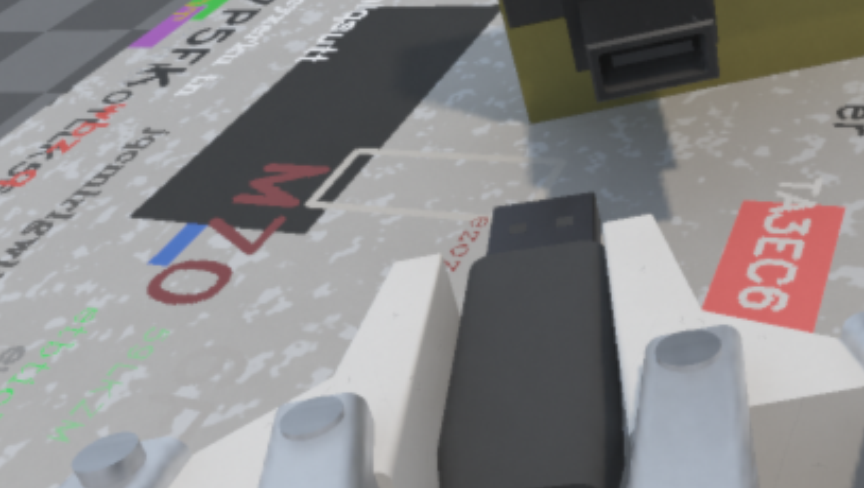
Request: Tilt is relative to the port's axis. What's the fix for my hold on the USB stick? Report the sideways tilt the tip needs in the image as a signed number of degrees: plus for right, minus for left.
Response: -4°
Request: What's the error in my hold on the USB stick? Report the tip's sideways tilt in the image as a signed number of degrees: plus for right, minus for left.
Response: 4°
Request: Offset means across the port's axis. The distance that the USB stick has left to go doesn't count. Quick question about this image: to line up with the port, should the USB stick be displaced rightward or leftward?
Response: It should be displaced rightward.
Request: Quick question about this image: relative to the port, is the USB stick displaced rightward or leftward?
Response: It's displaced leftward.
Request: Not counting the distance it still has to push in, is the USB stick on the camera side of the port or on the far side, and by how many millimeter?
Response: On the far side, 10.7 mm.
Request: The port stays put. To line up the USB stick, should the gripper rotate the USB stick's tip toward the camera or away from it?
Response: Rotate the tip 4° toward the camera.
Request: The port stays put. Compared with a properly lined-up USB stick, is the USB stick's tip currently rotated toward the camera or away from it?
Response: The tip is rotated 4° away from the camera.
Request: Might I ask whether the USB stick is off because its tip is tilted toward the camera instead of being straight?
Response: No
